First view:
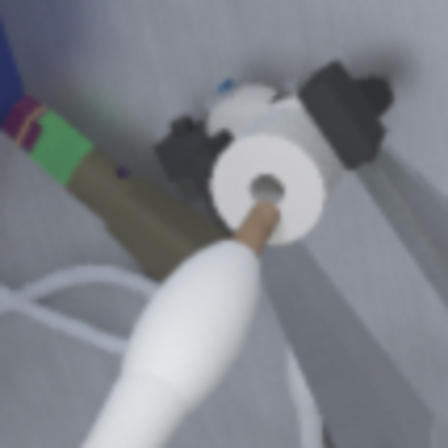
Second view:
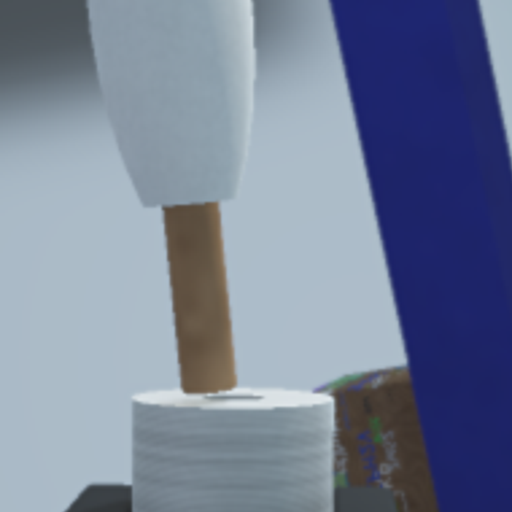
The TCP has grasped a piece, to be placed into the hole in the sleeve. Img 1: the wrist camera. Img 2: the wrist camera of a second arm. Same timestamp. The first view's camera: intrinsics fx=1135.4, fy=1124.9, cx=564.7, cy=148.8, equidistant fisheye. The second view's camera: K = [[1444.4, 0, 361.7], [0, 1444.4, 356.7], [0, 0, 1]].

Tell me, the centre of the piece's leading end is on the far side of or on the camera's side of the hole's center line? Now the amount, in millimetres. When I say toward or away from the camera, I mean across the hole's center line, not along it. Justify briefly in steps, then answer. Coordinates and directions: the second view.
The second view: leading end at (209, 389), hole at (233, 397)
The first view: leading end at (266, 213), hole at (267, 190)
Let g be the gap along the axis, d the offset away from the second view's camera, and s the offset to the right in the second view
s ≈ -2.0 mm
In the second view it looks 0.7 mm out along the axis: 1.0 g + 0.1 d = 0.7
In the first view it looks 2.0 mm across the axis (right is positive): -0.96 d + 0.28 s = 2.0
Solving: g = 1.0 mm, d = -2.7 mm
So: 2.7 mm to the camera's side
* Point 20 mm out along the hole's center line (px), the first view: (229, 241)
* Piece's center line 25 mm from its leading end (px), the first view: (211, 301)
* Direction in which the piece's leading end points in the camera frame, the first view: [0.06, -0.41, 0.91]
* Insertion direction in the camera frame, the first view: [0.01, -0.30, 0.95]
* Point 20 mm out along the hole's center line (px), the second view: (235, 163)
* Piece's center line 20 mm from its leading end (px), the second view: (185, 150)
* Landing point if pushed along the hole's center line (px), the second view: (209, 400)
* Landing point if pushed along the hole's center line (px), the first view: (267, 211)

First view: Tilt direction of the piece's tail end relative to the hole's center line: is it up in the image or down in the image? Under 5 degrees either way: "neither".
Down
